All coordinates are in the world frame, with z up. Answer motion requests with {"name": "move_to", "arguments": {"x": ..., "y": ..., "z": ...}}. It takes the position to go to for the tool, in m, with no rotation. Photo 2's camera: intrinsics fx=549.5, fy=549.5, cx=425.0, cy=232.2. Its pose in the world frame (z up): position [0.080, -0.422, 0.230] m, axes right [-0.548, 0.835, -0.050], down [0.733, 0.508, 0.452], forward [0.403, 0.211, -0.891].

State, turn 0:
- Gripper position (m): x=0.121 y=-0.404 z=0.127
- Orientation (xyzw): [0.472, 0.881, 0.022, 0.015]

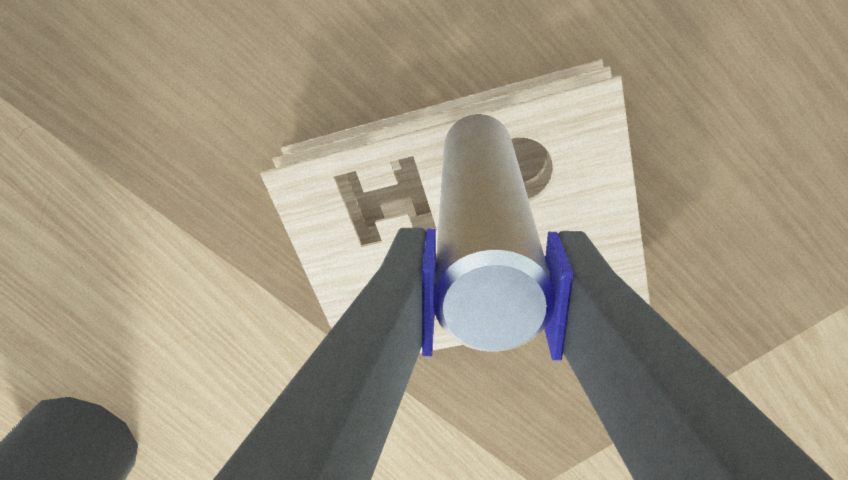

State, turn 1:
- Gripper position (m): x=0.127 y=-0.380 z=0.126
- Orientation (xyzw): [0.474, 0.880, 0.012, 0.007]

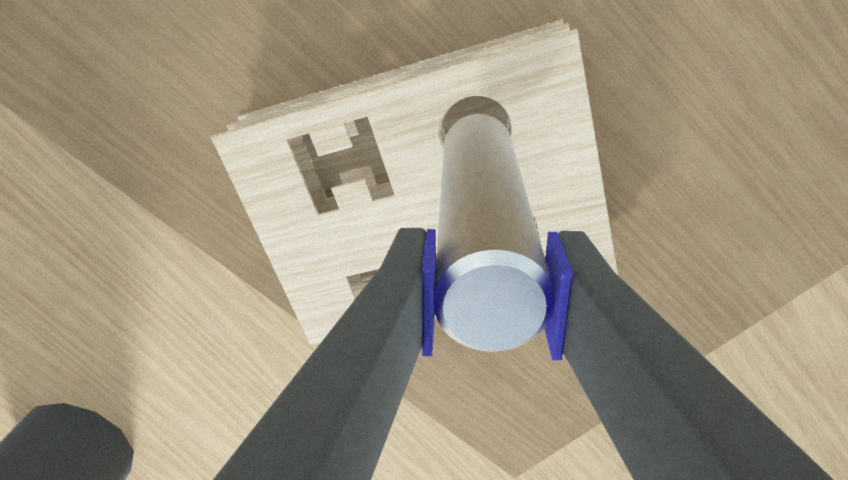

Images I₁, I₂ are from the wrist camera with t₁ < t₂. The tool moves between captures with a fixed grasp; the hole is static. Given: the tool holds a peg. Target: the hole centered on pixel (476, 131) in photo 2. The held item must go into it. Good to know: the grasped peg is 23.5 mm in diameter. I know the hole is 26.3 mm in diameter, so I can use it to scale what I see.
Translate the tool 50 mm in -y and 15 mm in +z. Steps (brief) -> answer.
Now at x=0.127 y=-0.380 z=0.126
Move by x=0.000 y=-0.050 z=0.015
x: 0.127 + 0.000 = 0.127
y: -0.380 - 0.050 = -0.430
z: 0.126 + 0.015 = 0.141
Answer: {"name": "move_to", "arguments": {"x": 0.127, "y": -0.430, "z": 0.141}}
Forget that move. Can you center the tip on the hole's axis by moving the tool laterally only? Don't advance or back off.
{"name": "move_to", "arguments": {"x": 0.126, "y": -0.381, "z": 0.126}}
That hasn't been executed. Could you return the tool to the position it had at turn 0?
{"name": "move_to", "arguments": {"x": 0.121, "y": -0.404, "z": 0.127}}
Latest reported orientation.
[0.474, 0.880, 0.012, 0.007]
